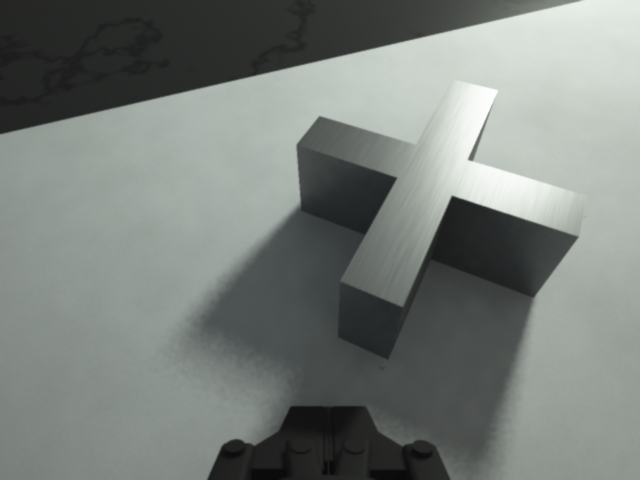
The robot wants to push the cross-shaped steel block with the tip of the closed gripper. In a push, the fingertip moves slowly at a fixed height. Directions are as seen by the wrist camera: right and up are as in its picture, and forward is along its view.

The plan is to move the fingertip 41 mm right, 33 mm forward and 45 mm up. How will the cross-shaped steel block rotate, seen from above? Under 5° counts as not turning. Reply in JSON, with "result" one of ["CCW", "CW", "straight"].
{"result": "CCW"}
